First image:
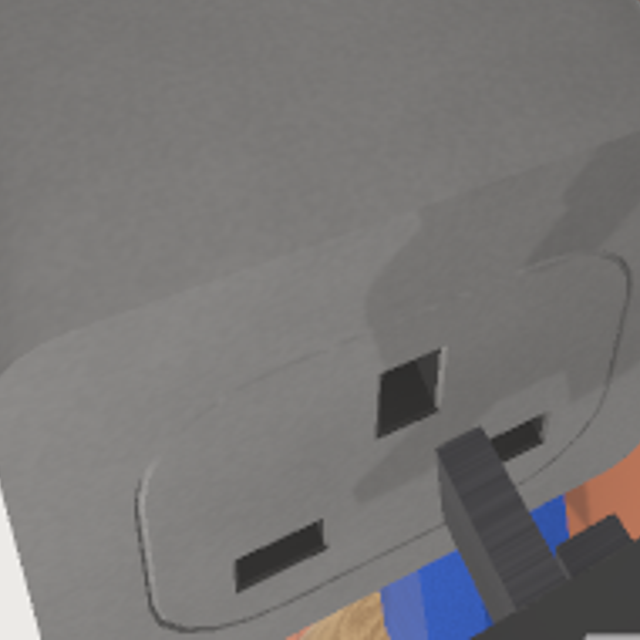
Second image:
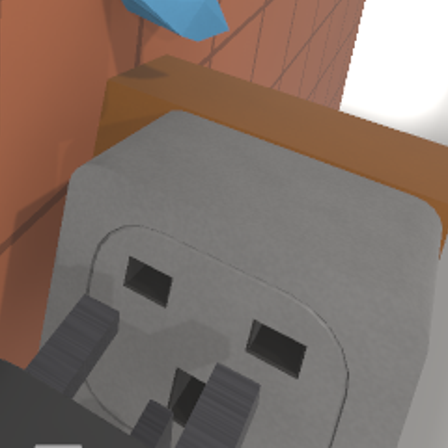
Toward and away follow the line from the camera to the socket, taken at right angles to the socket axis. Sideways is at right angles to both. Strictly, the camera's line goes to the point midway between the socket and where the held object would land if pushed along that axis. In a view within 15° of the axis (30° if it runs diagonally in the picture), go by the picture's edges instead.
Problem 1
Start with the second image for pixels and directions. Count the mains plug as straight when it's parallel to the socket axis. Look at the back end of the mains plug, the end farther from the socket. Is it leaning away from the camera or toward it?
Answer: Away

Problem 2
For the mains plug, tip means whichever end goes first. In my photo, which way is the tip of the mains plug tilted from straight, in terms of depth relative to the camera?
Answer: Toward the camera

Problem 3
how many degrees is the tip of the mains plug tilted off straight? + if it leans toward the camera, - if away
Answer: +13°

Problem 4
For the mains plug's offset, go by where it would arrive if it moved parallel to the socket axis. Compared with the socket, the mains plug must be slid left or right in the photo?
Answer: Right

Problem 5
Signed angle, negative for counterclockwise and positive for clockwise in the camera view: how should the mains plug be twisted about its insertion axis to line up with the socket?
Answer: 3°

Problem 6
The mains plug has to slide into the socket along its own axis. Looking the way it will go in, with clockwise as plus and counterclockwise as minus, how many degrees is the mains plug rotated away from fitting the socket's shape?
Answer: -3°

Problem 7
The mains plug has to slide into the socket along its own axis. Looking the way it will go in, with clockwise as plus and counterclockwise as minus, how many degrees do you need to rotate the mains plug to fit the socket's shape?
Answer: +3°
